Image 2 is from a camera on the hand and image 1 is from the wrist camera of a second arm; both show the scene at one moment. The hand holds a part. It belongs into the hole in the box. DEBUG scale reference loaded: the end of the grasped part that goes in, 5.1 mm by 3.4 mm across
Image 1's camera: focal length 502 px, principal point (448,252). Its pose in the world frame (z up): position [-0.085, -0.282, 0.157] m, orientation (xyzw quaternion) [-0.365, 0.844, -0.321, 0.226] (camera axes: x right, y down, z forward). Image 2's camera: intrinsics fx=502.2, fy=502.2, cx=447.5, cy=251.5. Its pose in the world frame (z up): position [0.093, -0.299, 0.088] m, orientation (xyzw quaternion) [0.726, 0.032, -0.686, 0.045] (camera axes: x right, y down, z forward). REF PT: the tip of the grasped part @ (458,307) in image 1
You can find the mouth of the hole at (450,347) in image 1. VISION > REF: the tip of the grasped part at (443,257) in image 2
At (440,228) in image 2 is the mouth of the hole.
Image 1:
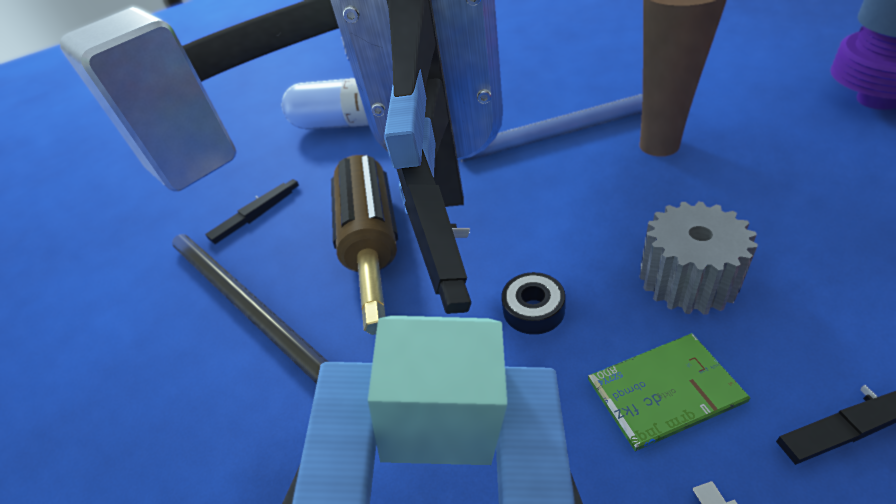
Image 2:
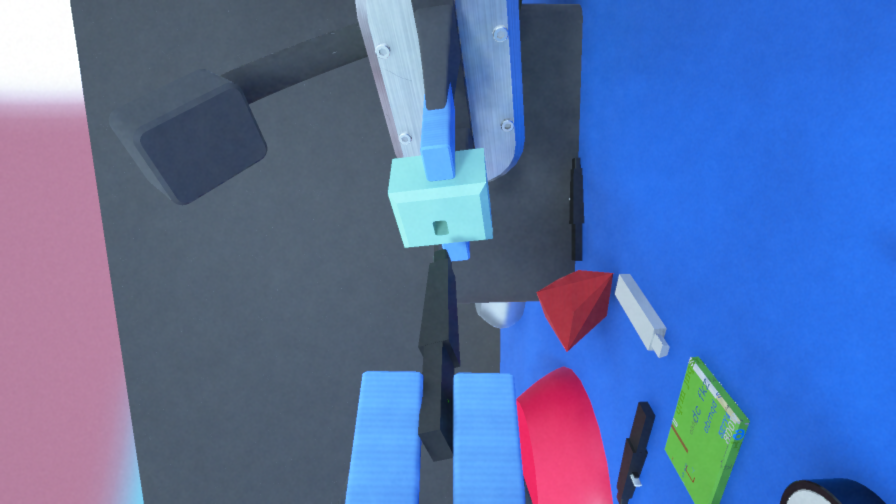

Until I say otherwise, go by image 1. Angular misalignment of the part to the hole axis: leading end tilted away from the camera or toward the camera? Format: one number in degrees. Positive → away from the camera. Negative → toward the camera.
-2
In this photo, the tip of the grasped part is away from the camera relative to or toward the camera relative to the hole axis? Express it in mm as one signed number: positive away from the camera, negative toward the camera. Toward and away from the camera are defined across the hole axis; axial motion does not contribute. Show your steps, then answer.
Image 1: leading end at (458,307), hole at (450,347)
Image 2: leading end at (443,257), hole at (440,228)
Let g be the gap along the axis, d the offset away from image 1's camera, and s the offset to the right in image 1
s ≈ 1.4 mm
In image 1 it looks 7.6 mm out along the axis: 0.86 g - 0.52 d = 7.6
In image 2 it looks 0.7 mm across the axis (right is positive): 0.99 d + 0.14 s = 0.7
Solving: g = 9.1 mm, d = 0.5 mm
So: 0.5
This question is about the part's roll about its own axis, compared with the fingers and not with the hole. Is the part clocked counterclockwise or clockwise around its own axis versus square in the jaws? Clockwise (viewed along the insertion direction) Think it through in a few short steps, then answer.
Across its leading end, its midline runs from (446,308) to (470,307)
Square in the fingers, that would run from (446,311) to (471,304)
So it's rolled about 20° counterclockwise
So: Counterclockwise
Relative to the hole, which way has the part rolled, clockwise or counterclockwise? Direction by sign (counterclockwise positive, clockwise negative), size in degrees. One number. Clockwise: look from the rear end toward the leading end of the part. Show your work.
Across its leading end, its midline runs from (446,308) to (470,307)
Matched to the hole, that would run from (445,310) to (471,305)
So it's rolled about 10° counterclockwise
So: 10
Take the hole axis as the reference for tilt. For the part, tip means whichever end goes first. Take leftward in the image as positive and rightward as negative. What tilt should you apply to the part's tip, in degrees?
15°
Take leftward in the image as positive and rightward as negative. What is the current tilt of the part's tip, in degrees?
-15°
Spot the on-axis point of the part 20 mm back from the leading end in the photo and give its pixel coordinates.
(435,237)
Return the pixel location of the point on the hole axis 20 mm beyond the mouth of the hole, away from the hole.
(451,263)
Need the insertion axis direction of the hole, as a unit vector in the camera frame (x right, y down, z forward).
[-0.01, 0.74, -0.67]
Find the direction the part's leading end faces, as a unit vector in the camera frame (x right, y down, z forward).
[0.24, 0.70, -0.67]
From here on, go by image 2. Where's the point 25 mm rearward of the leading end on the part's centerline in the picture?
(440,322)
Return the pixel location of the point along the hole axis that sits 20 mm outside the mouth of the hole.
(439,288)
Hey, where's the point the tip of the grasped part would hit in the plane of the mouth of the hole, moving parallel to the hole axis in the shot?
(443,231)
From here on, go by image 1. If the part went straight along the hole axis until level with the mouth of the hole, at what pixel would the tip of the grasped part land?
(458,349)
